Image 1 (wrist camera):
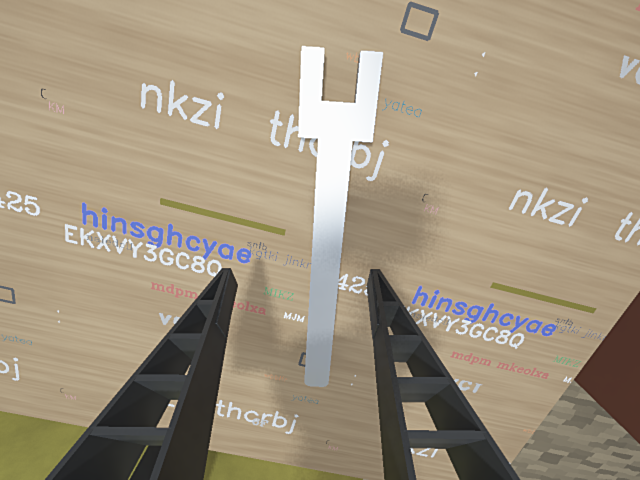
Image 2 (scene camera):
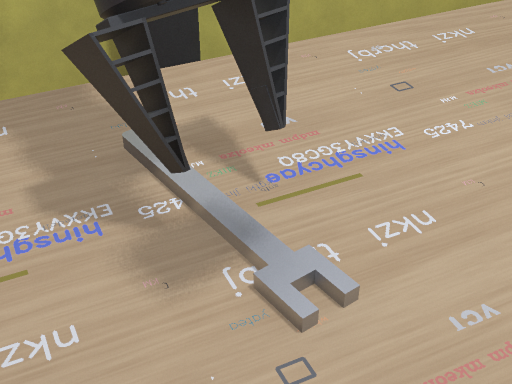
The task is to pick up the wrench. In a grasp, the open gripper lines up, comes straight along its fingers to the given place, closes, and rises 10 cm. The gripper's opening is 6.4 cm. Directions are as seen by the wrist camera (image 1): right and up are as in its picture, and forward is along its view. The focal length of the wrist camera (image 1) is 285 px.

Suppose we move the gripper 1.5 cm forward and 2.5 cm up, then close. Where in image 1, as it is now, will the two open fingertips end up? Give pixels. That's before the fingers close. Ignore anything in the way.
(244, 226) and (364, 227)

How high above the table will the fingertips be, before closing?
1.8 cm

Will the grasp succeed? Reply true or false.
false
